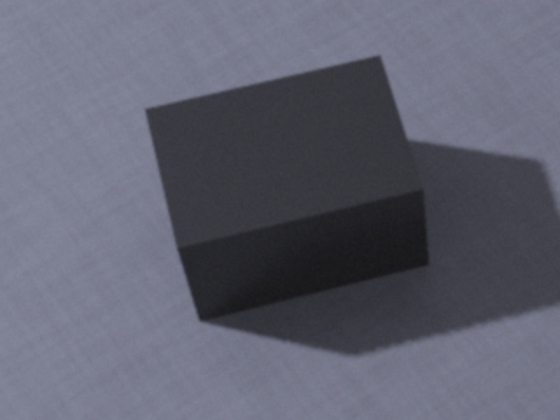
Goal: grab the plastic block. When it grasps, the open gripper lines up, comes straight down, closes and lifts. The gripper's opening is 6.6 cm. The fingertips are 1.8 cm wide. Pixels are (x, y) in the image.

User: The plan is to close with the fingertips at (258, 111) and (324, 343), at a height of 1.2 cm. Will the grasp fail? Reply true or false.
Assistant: false
